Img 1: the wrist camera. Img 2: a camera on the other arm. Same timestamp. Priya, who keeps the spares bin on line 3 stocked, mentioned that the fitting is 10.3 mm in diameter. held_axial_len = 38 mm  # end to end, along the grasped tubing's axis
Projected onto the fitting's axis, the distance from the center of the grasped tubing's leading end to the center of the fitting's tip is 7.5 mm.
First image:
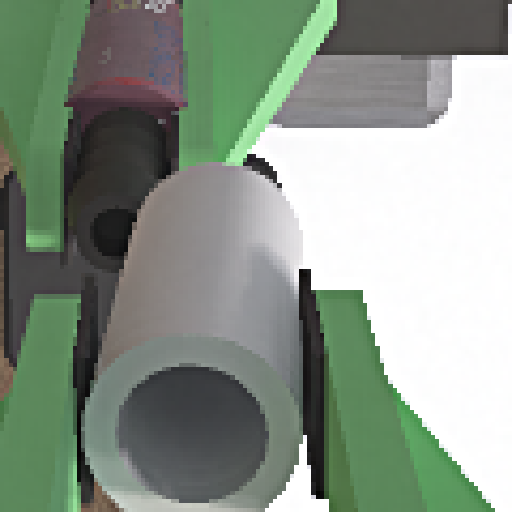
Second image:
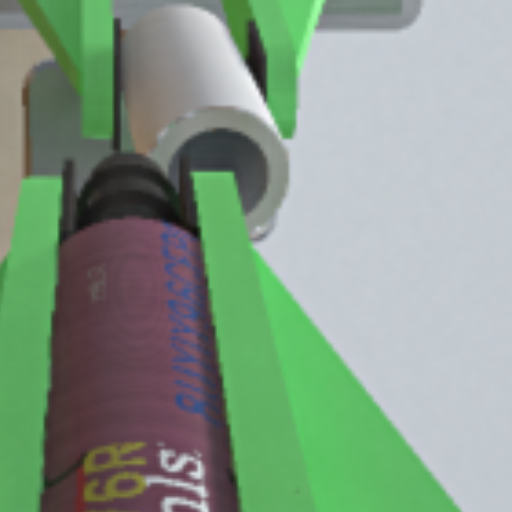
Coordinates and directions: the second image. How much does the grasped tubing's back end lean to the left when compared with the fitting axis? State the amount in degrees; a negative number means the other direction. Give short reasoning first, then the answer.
Leading end at (218,176)
30 mm back along its center line: (184,82)
If it were straight, that would be at (200,82)
The difference has a component of 16.6 px to the left
At about 8.18 px/mm, that's 16.6 / 8.18 = 2.0 mm
Its back end leans asin(2.0 / 30) = 4° that way, so its leading end points to the right
=> 4

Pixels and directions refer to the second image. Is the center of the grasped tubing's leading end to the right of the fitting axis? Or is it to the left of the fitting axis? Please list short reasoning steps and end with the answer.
Leading end at (218,176), fitting at (127,189)
Gap along the axis ≈ 7.5 mm
Pushed straight on, it lands at (223,206)
Its miss has a component of 93.5 px to the right
Scale that way ≈ 10.17 px/mm
Offset = 93.5 / 10.17 = 9.2 mm
=> Right

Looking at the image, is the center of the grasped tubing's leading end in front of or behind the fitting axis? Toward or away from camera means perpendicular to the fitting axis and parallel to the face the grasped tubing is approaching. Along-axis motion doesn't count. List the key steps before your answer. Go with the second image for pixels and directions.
Leading end at (218,176), fitting at (127,189)
Gap along the axis ≈ 7.5 mm
Pushed straight on, it lands at (223,206)
Its miss has a component of 26.8 px away from the viewer
Scale that way ≈ 9.4 px/mm
Offset = 26.8 / 9.4 = 2.9 mm
=> Behind
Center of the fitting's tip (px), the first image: (116,233)
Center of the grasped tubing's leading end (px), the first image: (217,242)
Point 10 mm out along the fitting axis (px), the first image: (112,272)
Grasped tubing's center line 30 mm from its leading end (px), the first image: (198,386)
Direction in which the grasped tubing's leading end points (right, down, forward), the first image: [0.06, -0.28, 0.96]
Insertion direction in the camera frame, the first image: [-0.01, -0.28, 0.96]
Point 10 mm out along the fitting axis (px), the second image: (126,151)
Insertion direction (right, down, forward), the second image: [0.00, 0.28, -0.96]
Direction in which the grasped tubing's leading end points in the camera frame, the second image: [0.07, 0.28, -0.96]
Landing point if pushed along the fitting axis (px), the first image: (216,214)
